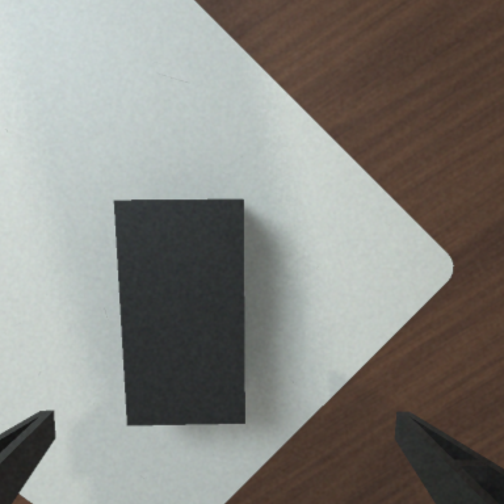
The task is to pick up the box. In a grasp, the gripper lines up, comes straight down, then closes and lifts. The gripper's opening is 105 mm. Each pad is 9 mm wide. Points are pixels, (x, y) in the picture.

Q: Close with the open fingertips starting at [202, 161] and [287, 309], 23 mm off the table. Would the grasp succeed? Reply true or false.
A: false
